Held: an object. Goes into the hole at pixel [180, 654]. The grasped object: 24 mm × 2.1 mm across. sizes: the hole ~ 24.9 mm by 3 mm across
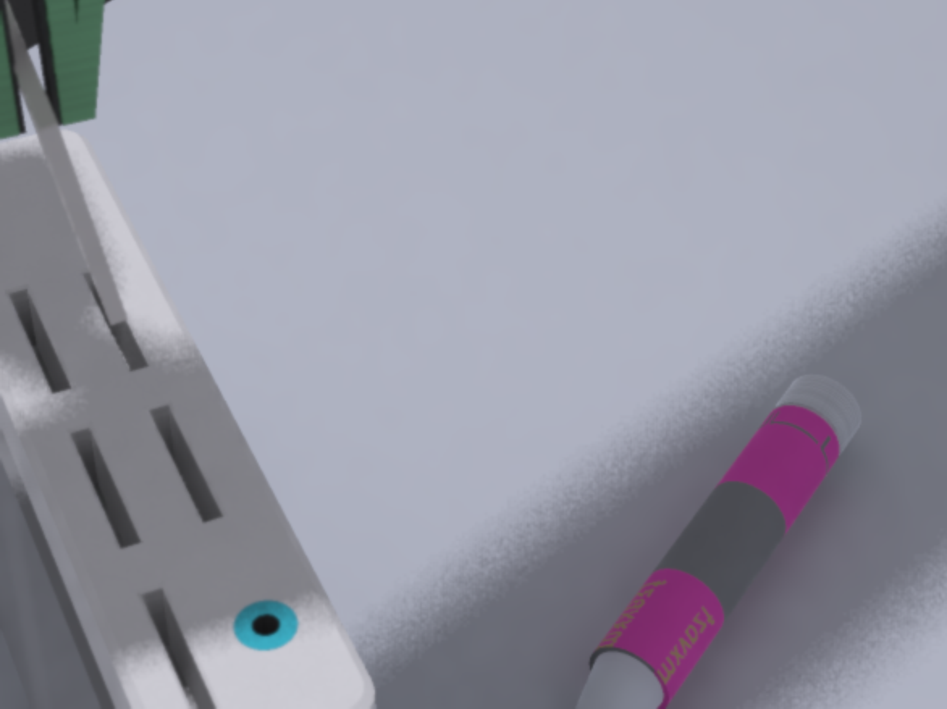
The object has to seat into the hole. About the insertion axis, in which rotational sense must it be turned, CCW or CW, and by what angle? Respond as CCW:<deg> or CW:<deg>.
CCW:3
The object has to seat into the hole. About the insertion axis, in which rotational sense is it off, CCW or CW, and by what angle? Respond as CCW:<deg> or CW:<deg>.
CW:3
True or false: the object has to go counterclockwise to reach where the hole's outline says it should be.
True.
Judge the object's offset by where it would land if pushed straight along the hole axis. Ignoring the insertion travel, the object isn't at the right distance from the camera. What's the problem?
It's too far from the camera.
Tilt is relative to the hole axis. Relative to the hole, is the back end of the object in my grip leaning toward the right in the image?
No
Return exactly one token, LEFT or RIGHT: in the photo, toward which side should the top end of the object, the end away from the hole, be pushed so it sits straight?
RIGHT
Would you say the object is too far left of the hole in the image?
Yes
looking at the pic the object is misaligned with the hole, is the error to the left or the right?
to the left
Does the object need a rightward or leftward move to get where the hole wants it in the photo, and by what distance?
Rightward, 4.1 mm
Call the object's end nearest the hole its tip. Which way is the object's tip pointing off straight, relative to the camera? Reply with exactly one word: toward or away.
away
